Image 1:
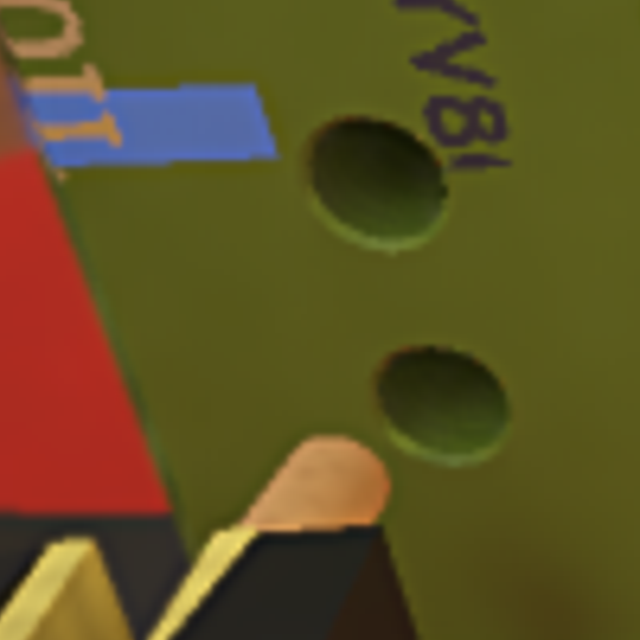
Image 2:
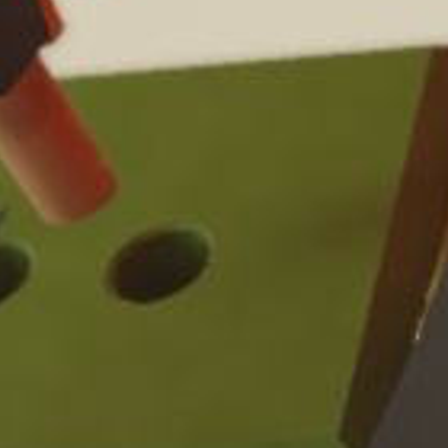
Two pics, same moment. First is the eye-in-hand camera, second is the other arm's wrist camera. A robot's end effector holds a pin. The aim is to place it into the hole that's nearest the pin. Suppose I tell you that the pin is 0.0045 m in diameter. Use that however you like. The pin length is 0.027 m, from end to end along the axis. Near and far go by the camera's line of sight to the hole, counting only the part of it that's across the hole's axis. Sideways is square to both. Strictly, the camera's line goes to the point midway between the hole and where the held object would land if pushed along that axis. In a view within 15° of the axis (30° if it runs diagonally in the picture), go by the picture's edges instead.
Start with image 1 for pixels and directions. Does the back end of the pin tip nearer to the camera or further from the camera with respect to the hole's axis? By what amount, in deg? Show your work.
Leading end at (338,479)
10 mm back along its center line: (249,608)
If it were straight, that would be at (243,620)
The difference has a component of 13.0 px nearer to the camera
At about 18.04 px/mm, that's 13.0 / 18.04 = 0.7 mm
Its back end leans asin(0.7 / 10) = 4° that way, so its leading end points further from the camera
Answer: 4° nearer
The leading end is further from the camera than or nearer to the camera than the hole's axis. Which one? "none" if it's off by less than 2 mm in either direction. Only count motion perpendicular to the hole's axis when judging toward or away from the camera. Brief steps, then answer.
Image 1: leading end at (338,479), hole at (440,406)
Image 2: leading end at (80,197), hole at (159,261)
Let g be the gap along the axis, d the offset away from image 1's camera, and s the offset to the right in image 1
s ≈ -2.0 mm
In image 1 it looks 5.0 mm out along the axis: 0.64 g + 0.77 d + 0.01 s = 5.0
In image 2 it looks 5.8 mm out along the axis: 0.76 g - 0.64 d + 0.14 s = 5.8
Solving: g = 7.9 mm, d = -0.1 mm
Answer: none
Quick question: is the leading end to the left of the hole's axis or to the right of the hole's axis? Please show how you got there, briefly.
Leading end at (338,479), hole at (440,406)
Gap along the axis ≈ 7.9 mm
Pushed straight in, it lands at (404,383)
Its miss has a component of 43.0 px to the left
Scale that way ≈ 21.8 px/mm
Offset = 43.0 / 21.8 = 2.0 mm
Answer: Left
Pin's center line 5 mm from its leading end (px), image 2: (40,135)
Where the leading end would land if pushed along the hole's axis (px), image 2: (132,280)
